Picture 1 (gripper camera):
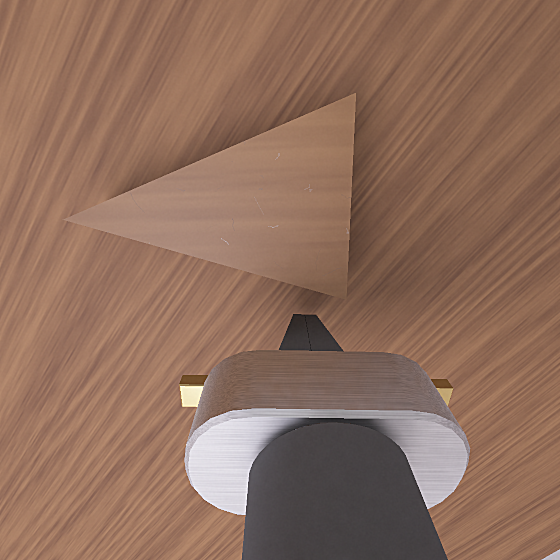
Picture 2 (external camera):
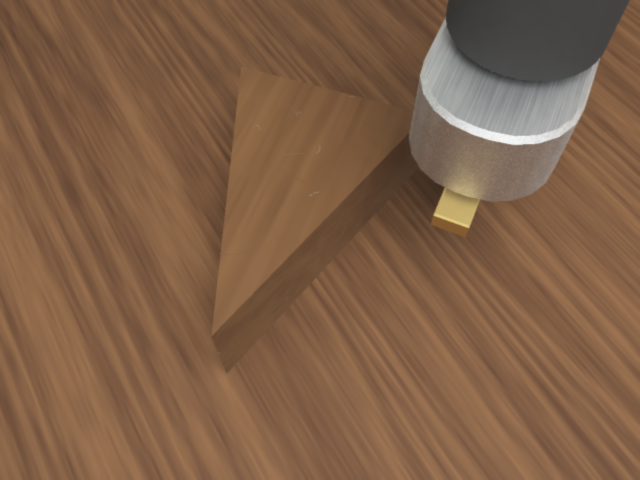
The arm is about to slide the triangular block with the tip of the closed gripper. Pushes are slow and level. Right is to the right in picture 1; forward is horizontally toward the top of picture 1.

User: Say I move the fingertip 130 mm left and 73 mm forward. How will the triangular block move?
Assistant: It slides along with almost no turn.

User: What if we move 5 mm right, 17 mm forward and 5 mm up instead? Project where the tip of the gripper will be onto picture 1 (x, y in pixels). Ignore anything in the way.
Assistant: [315, 292]

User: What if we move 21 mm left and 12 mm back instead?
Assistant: [264, 337]
